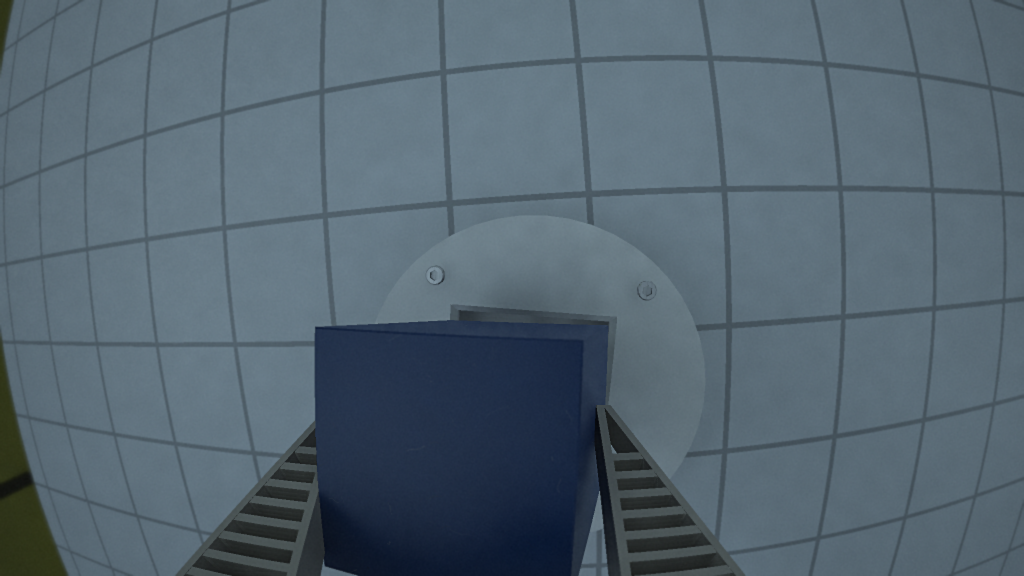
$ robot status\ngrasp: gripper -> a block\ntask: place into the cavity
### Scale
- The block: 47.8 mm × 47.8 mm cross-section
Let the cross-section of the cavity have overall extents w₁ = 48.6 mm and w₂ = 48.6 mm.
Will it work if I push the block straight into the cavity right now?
No. Swing the block's rear end 10° to the right and 6° away from the viewer, pivoting on its leading end. Turn it 3° clockwise, as seen from its rear end. Then guide it straight in.
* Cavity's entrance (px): (527, 391)
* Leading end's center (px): (524, 402)
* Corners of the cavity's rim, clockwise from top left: (456, 310), (610, 322), (594, 465), (450, 452)
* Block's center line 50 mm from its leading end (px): (472, 444)
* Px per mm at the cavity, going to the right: 3.1
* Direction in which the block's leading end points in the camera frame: [0.24, 0.04, 0.97]
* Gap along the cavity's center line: 13 mm
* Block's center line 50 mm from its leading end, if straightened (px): (506, 477)
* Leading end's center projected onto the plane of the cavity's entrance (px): (527, 390)
